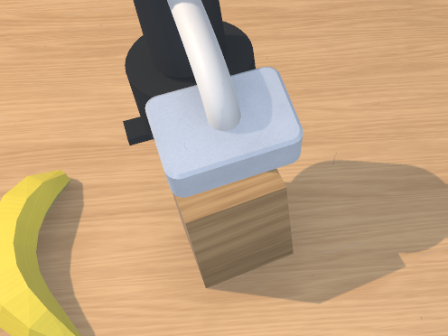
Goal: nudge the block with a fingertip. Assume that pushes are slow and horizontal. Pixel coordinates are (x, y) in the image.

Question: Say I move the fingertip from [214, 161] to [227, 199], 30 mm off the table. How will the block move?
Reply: It slides along with almost no turn.
